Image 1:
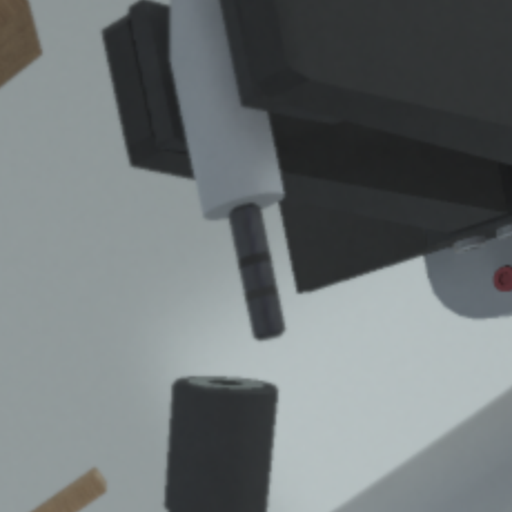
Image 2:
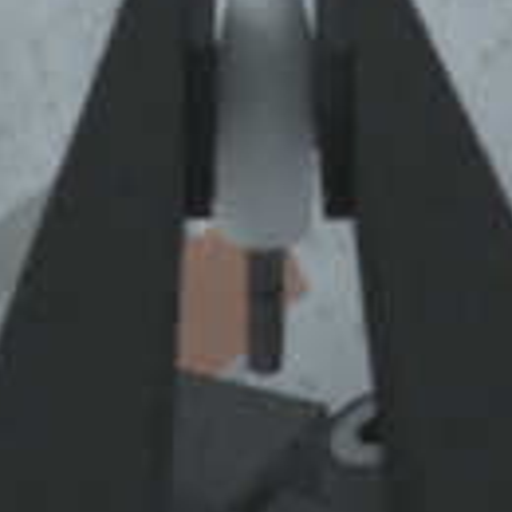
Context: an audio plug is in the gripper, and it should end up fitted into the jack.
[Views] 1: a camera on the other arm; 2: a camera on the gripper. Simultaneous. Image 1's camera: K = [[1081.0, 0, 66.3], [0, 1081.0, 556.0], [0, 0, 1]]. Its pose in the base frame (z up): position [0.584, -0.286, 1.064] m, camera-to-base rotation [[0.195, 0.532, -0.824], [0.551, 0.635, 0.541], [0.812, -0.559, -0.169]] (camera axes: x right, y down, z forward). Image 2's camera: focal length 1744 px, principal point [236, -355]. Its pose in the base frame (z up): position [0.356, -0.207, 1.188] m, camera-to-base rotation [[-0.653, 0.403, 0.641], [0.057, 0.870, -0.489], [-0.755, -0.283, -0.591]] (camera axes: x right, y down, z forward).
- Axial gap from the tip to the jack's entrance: 6.1 mm
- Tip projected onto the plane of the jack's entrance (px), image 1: [265, 395]
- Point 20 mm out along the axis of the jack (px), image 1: [240, 200]
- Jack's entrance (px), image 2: [378, 430]
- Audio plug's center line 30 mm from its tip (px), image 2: [266, 54]
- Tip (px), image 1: [270, 338]
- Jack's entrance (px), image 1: [225, 382]
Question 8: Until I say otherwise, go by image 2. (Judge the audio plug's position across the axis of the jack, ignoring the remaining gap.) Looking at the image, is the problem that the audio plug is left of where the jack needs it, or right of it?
It's left of it.
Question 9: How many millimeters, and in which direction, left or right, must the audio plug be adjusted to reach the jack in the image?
7.4 mm, right
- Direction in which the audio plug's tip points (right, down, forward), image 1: [0.22, 0.97, 0.06]
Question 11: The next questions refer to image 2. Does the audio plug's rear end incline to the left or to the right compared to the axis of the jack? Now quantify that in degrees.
Right, 19°
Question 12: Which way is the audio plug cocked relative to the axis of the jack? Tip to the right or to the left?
Left
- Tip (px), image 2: [265, 368]
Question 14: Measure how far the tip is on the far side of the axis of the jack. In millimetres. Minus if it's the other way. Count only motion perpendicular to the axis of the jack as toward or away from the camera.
6.0
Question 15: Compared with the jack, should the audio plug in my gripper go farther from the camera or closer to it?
It should go closer to the camera.
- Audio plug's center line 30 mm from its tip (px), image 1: [211, 53]
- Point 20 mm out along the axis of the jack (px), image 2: [302, 231]
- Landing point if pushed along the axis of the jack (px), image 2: [287, 426]
